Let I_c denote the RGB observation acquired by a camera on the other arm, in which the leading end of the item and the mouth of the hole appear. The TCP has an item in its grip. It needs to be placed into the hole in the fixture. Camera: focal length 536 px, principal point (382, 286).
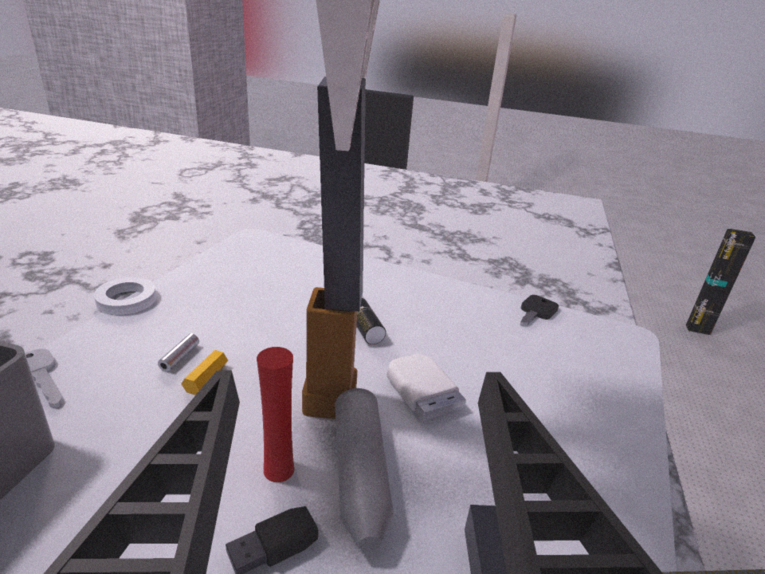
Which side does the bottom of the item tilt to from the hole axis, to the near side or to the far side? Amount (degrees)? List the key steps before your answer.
If it were straight, the item would be seen about 58° from end-on
It's seen about 55° from end-on
Its rear end leans 58 - 55 = 3° to the near side, so its bottom points to the far side
So: 3° to the far side
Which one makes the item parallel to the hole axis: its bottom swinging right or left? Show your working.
Bottom at (344, 301)
50 mm back along its center line: (343, 202)
If it were straight, that would be at (348, 200)
The difference has a component of 5.3 px left
At about 2.39 px/mm, that's 5.3 / 2.39 = 2.2 mm
Its rear end leans asin(2.2 / 50) = 3° that way, so its bottom points right
So: left
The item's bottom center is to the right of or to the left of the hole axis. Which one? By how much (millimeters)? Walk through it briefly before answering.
Bottom at (344, 301), hole at (333, 300)
Gap along the axis ≈ 0.9 mm
Pushed straight in, it lands at (344, 302)
Its miss has a component of 11.2 px right
Scale that way ≈ 2.13 px/mm
Offset = 11.2 / 2.13 = 5.3 mm
So: 5.3 mm right
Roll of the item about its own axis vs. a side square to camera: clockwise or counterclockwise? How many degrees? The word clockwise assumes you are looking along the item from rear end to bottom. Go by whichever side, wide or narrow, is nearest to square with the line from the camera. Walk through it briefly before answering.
Across its bottom, its midline runs from (327, 300) to (361, 302)
Square to the camera, that would run from (327, 301) to (361, 300)
So it's rolled about 7° clockwise
So: 7° clockwise
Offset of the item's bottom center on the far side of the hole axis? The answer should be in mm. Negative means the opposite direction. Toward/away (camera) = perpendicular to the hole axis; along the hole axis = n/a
-1.7
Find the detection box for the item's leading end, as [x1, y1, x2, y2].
[324, 290, 362, 311]
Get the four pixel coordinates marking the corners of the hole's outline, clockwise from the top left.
(318, 289), (353, 292), (349, 311), (312, 308)
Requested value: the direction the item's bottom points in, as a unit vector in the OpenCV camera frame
[-0.03, 0.84, 0.55]
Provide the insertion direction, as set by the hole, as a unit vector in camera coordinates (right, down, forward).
[-0.07, 0.86, 0.50]
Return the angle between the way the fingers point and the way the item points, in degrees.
4
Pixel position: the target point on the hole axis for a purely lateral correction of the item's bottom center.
(333, 298)
